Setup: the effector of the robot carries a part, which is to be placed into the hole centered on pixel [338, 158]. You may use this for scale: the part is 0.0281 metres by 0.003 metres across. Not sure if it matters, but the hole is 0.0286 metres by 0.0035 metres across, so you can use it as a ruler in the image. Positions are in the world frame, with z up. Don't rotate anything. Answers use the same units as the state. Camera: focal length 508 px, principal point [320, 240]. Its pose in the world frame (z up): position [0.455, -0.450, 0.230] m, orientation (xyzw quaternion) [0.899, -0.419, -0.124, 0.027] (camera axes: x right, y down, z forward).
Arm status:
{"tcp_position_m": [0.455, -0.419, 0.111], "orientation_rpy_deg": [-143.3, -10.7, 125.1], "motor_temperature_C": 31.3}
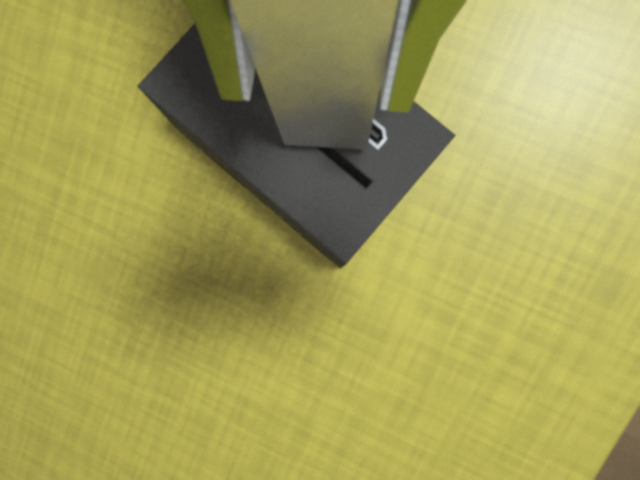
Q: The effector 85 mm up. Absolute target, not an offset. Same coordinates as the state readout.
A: [0.455, -0.419, 0.196]

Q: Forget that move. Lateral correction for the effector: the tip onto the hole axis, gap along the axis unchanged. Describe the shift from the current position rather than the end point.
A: [0.000, -0.006, 0.000]
